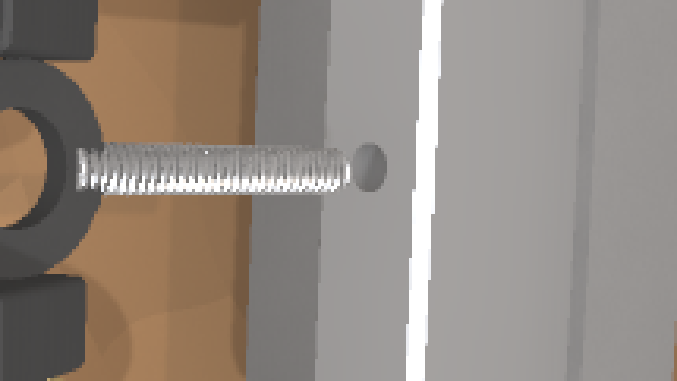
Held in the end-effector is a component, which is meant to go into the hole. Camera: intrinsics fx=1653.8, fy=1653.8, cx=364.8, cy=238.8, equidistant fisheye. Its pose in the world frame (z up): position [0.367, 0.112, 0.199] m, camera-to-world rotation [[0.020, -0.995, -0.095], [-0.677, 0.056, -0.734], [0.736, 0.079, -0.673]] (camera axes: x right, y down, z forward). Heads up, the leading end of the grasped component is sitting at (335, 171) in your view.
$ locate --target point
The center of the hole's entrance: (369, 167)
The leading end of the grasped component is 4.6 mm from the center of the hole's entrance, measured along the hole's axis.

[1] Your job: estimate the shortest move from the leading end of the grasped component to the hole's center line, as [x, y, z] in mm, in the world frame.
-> [0.5, 0.0, 0.6]
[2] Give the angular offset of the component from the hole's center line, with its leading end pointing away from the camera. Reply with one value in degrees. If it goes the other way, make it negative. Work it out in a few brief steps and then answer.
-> If it were straight, the component would be seen about 44° from end-on
It's seen about 44° from end-on
Its rear end leans 44 - 44 = 0°
Answer: 0
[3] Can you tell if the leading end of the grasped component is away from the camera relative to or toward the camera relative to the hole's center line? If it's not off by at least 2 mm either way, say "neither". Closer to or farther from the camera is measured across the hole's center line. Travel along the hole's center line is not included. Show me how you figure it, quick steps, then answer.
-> Leading end at (335, 171), hole at (369, 167)
Gap along the axis ≈ 4.6 mm
Pushed straight in, it lands at (364, 172)
Its miss has a component of 4.0 px away from the camera
Scale that way ≈ 7.0 px/mm
Offset = 4.0 / 7.0 = 0.6 mm
Answer: neither
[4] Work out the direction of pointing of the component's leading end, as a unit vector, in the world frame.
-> [-0.04, -1.00, 0.00]
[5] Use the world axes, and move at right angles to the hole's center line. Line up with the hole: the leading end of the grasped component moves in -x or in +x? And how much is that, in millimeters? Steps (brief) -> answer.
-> Move down in the image ≈ -0.5 mm, along [-1.00, 0.04, 0.04]
Move away from the camera ≈ -0.6 mm, along [-0.04, 0.00, -1.00]
x: -0.5 × -1.0 + -0.6 × -0.04 = 0.5 mm
Answer: +x, 0.5 mm
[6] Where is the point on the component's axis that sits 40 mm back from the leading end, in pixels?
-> (18, 167)
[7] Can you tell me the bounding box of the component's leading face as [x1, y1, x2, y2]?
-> [318, 148, 352, 194]
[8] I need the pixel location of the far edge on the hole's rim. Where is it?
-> (351, 167)
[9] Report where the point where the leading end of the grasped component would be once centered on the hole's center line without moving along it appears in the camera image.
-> (339, 167)
